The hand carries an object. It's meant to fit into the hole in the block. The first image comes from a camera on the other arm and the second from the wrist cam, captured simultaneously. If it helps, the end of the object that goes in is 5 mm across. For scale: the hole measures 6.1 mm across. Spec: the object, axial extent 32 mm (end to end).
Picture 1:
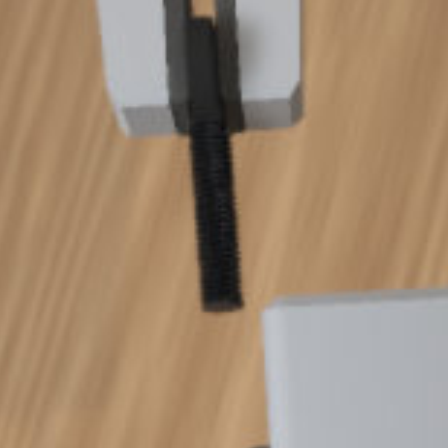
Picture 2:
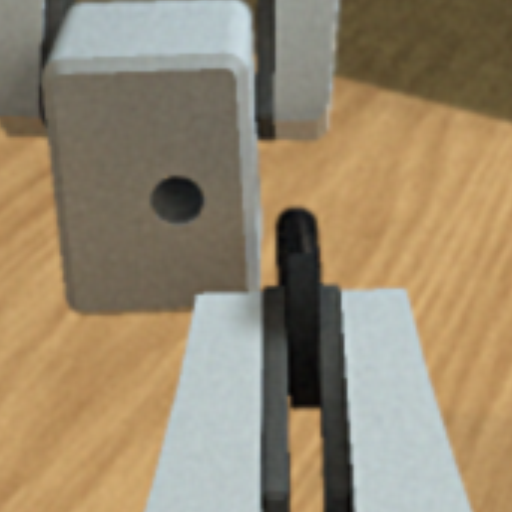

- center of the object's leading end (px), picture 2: [296, 224]
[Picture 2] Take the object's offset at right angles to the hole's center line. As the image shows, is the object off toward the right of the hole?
Yes
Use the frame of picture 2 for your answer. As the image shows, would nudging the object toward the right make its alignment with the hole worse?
Yes
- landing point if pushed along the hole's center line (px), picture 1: [224, 330]
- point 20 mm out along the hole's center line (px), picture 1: [336, 142]
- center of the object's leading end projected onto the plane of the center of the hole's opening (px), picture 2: [296, 216]
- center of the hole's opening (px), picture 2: [177, 201]
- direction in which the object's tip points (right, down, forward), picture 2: [-0.04, -0.47, 0.88]
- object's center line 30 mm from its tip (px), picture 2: [303, 347]
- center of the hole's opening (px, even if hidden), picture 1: [347, 319]
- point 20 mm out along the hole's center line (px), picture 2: [167, 272]
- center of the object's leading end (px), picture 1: [222, 308]
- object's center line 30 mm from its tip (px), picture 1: [203, 49]
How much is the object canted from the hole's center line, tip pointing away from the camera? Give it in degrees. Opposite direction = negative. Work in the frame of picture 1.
-1
